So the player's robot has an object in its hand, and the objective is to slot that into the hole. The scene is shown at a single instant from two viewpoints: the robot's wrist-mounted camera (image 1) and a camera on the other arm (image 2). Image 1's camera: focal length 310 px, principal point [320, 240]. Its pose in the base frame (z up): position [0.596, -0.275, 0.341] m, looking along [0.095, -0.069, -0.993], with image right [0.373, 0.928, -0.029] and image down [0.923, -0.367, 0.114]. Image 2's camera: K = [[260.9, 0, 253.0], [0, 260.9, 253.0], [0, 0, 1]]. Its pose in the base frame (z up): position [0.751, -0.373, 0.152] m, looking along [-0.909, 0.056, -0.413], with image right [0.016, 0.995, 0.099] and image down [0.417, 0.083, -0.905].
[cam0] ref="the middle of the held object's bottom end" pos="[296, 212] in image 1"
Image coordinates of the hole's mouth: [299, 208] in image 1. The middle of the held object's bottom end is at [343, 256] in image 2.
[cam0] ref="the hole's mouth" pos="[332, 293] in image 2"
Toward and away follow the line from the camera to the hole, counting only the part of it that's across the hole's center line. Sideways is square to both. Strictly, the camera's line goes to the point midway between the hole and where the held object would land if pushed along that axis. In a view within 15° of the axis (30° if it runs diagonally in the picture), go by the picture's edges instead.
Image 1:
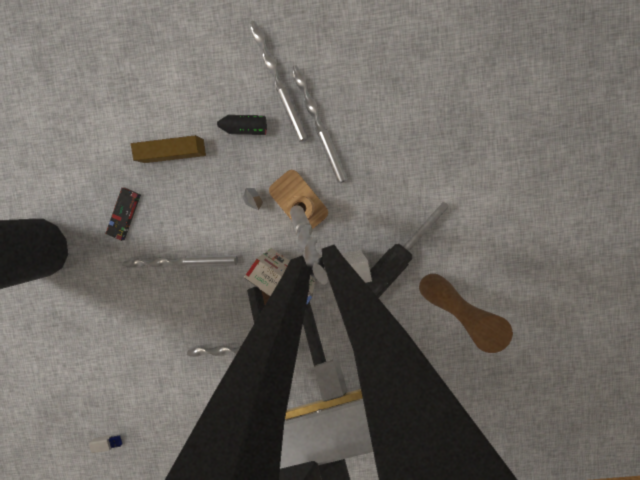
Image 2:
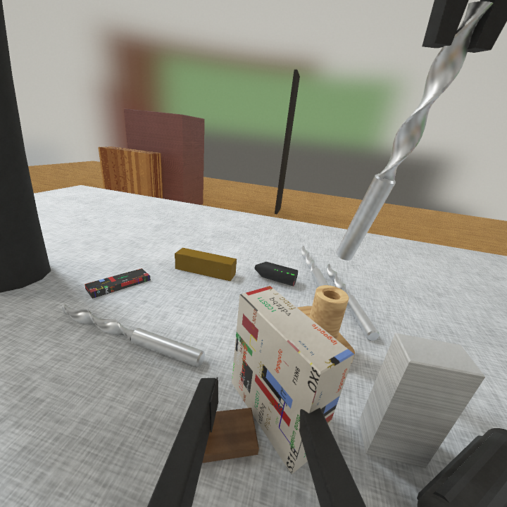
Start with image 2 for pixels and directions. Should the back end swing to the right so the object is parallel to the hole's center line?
No

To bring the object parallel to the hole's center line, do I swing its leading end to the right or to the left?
Right

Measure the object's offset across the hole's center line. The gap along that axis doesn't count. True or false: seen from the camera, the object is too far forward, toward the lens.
True

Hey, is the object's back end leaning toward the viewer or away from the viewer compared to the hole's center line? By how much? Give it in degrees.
Toward, 11 deg

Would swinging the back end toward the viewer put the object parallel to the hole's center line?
No
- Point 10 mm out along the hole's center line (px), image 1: [298, 208]
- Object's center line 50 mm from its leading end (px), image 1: [302, 228]
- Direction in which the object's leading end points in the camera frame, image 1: [-0.15, -0.31, 0.94]
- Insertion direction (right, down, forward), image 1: [0.03, -0.11, 0.99]
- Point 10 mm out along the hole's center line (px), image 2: [335, 281]
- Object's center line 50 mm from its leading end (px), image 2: [380, 188]
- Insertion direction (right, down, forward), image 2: [-0.10, 0.91, 0.41]
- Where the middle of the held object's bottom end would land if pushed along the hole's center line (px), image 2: [332, 295]
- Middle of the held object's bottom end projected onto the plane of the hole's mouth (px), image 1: [300, 211]

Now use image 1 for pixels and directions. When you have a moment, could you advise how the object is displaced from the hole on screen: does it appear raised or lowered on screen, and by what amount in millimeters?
Lowered, 2.7 mm
